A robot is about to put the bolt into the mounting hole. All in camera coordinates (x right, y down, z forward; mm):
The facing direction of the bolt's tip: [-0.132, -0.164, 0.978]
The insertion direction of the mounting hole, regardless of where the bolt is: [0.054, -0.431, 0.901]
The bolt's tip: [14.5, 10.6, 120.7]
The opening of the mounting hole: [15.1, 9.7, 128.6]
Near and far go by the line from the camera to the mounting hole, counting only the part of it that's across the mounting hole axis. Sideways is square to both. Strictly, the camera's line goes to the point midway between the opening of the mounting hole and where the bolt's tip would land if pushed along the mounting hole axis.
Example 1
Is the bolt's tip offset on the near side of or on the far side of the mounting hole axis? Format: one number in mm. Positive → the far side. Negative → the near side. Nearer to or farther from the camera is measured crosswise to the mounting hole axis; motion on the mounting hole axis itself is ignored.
-3

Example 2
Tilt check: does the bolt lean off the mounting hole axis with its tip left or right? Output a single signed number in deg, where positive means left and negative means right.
13

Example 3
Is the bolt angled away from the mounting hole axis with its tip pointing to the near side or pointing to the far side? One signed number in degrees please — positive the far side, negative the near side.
15
